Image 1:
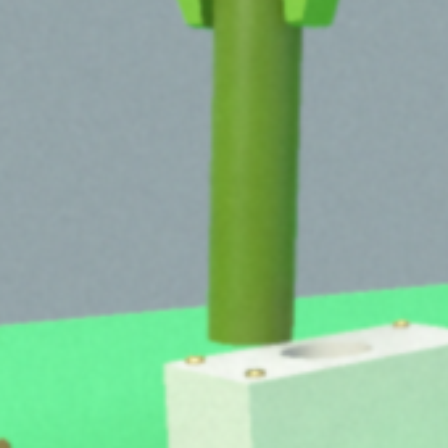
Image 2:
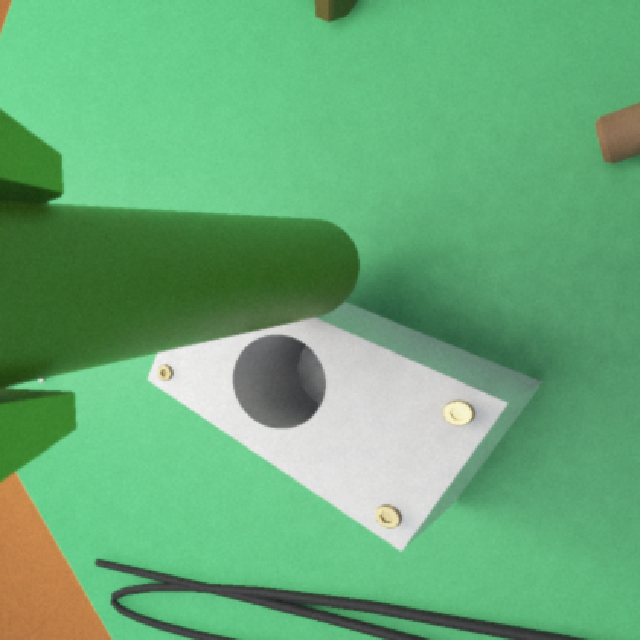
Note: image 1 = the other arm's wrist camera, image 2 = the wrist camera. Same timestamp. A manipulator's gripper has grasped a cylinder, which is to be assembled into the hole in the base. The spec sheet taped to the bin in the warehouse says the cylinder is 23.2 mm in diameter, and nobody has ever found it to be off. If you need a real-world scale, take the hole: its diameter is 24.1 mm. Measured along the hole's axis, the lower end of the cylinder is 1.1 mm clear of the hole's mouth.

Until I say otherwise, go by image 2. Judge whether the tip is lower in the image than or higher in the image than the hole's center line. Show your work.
Tip at (305, 269), hole at (276, 381)
Gap along the axis ≈ 1.1 mm
Pushed straight in, it lands at (307, 270)
Its miss has a component of 109.9 px up in the image
Scale that way ≈ 4.07 px/mm
Offset = 109.9 / 4.07 = 27.0 mm
Final answer: Higher
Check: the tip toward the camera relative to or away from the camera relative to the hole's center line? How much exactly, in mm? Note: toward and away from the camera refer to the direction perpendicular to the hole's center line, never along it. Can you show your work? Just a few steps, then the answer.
Image 2: tip at (305, 269), hole at (276, 381)
Image 1: tip at (250, 338), hole at (326, 350)
Let g be the gap along the axis, d the offset away from image 2's camera, and s the offset downward in image 2
s ≈ -27.0 mm
In image 2 it looks -11.9 mm out along the axis: 0.45 g + 0.87 d + 0.18 s = -11.9
In image 1 it looks 4.6 mm out along the axis: 0.98 g - 0.16 d - 0.08 s = 4.6
Solving: g = 1.1 mm, d = -8.6 mm
Final answer: 8.6 mm toward
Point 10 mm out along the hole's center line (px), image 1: (325, 313)
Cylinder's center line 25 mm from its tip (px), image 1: (253, 248)
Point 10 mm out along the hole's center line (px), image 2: (256, 385)
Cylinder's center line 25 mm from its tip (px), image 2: (253, 274)
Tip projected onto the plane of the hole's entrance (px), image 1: (251, 342)
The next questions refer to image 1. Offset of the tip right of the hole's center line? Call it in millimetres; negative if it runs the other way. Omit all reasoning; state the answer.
-19.7
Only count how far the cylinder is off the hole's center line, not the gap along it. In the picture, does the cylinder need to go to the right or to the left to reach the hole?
It needs to go to the right.
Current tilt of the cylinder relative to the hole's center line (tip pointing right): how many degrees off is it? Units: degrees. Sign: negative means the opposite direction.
-4
